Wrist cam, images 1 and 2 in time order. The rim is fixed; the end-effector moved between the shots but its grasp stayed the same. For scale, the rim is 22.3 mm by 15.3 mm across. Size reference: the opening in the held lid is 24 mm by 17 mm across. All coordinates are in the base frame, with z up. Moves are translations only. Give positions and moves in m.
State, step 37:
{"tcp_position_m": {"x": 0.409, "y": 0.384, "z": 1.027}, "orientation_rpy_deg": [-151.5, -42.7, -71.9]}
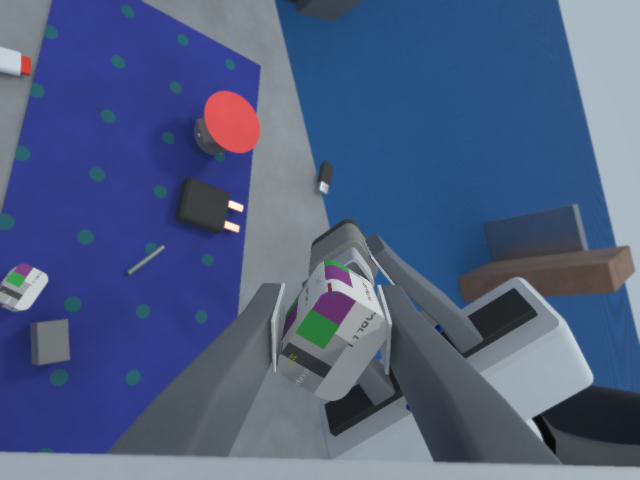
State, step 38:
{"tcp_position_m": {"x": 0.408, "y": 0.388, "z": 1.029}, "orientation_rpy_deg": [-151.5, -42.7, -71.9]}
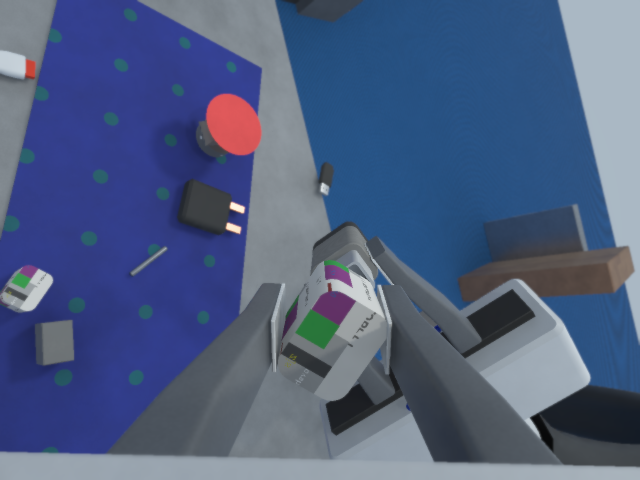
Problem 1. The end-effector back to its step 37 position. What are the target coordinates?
{"x": 0.409, "y": 0.384, "z": 1.027}
